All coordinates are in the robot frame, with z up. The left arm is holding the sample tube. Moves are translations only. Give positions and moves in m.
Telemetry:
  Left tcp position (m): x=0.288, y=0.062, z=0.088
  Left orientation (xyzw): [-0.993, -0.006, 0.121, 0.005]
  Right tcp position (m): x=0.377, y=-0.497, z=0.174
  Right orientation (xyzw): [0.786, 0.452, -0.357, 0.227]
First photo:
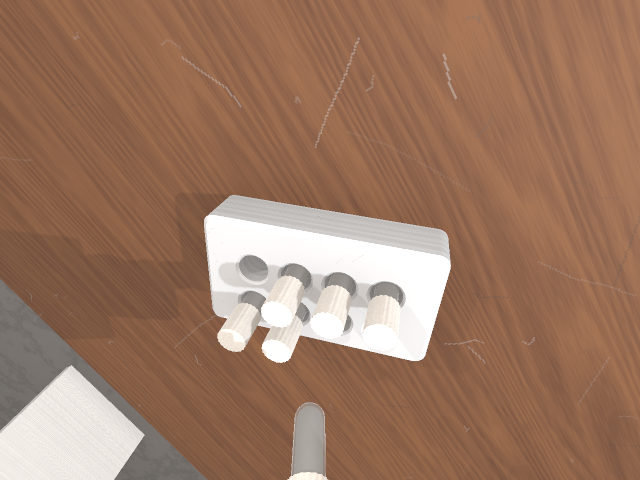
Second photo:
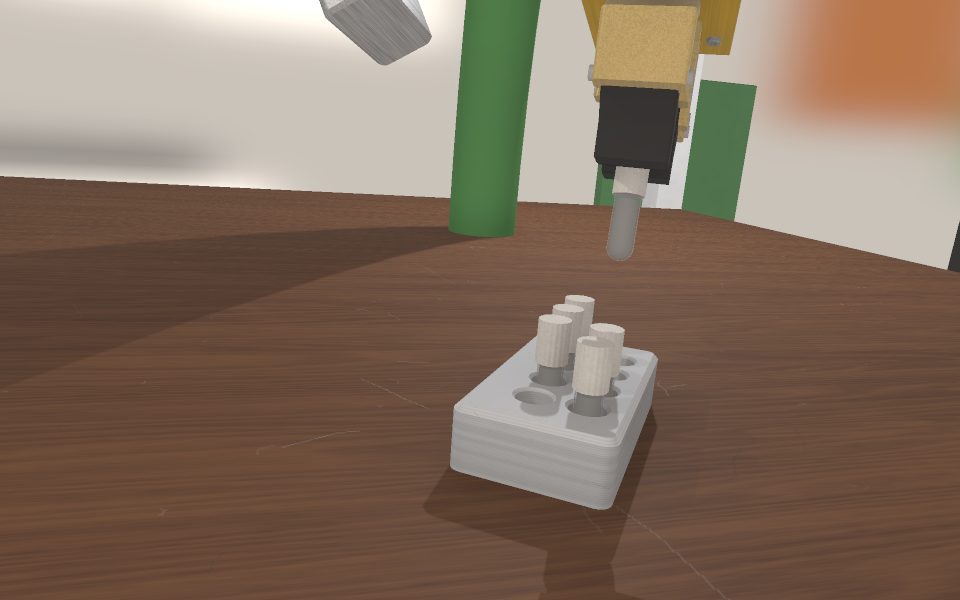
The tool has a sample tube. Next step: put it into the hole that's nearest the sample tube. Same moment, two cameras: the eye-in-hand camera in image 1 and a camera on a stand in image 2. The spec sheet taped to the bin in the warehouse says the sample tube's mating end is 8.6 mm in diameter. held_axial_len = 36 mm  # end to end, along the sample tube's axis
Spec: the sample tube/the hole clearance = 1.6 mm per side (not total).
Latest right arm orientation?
[0.786, 0.452, -0.357, 0.227]
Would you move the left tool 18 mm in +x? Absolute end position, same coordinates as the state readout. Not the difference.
x=0.306, y=0.062, z=0.088
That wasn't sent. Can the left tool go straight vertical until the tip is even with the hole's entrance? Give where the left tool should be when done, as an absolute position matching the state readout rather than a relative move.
x=0.288, y=0.062, z=0.049
